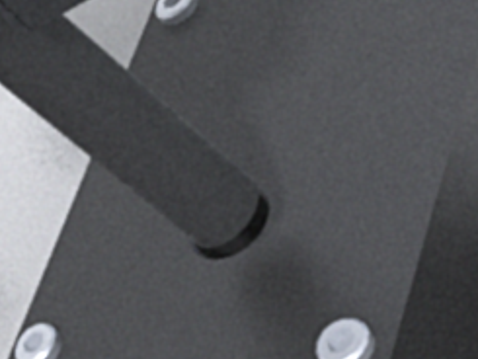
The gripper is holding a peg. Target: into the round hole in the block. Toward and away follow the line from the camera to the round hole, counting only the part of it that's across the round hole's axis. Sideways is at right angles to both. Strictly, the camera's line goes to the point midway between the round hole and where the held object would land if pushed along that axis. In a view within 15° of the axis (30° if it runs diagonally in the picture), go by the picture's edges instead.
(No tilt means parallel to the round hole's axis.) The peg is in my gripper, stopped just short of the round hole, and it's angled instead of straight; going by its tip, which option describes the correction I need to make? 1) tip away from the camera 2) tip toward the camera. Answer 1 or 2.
1
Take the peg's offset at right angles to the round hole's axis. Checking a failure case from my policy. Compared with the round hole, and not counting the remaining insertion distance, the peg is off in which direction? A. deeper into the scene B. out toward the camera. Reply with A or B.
B
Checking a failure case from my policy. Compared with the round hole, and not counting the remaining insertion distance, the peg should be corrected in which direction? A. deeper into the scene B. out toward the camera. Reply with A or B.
A
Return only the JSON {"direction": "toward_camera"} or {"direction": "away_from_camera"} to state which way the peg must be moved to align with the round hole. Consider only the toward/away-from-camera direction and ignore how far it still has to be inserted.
{"direction": "away_from_camera"}
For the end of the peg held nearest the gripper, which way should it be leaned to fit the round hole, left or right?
right
